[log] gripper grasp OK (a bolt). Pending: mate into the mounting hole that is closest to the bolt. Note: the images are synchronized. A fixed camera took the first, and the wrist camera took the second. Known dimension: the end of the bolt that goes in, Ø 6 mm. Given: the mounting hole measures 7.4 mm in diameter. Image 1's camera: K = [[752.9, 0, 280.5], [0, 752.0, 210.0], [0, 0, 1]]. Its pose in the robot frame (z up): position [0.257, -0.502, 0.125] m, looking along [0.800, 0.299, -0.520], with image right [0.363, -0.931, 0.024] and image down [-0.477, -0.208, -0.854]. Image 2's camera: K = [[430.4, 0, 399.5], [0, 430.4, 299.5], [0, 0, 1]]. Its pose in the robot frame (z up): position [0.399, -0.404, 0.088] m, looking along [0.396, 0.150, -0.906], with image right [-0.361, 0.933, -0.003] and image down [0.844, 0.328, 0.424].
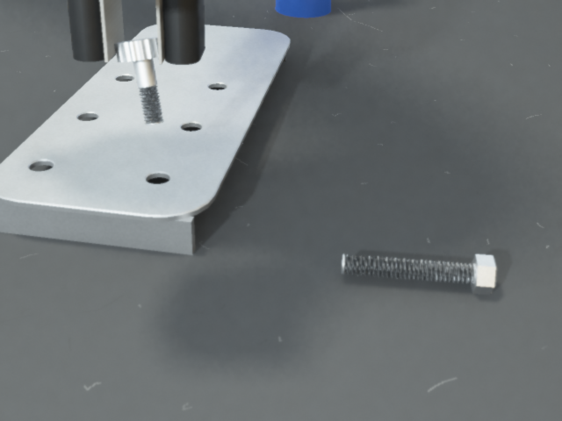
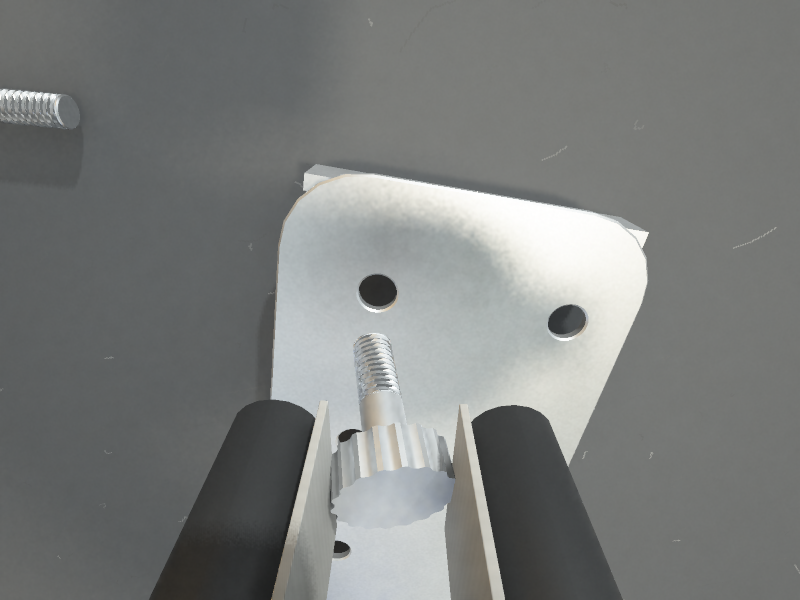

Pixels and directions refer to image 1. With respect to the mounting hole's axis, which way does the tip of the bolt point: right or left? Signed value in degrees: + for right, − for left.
7

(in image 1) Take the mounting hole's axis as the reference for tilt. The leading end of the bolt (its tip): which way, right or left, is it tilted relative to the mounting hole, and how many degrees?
Right, 7°

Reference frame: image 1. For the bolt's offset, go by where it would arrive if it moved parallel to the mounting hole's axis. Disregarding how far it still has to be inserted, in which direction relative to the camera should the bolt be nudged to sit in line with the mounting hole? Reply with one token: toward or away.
toward

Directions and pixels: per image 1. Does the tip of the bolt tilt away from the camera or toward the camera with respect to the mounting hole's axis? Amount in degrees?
17° toward

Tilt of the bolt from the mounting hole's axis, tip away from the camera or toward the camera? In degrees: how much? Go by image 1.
17° toward

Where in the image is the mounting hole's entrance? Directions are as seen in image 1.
[158, 177]

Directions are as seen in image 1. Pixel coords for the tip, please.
[154, 123]

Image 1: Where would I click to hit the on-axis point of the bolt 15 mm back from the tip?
[145, 71]

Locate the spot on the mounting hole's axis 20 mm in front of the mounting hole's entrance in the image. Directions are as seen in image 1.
[153, 117]

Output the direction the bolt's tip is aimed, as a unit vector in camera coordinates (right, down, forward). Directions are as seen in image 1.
[0.14, 0.95, 0.27]

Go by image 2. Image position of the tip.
[371, 345]

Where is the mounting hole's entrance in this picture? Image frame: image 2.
[377, 293]

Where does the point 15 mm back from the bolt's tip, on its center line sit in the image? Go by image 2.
[384, 429]

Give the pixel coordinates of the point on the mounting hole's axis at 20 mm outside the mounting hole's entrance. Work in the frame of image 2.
[370, 348]

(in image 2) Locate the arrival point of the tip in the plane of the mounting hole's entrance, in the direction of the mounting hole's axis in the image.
[377, 296]

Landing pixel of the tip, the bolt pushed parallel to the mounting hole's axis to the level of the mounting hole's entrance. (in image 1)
[158, 176]
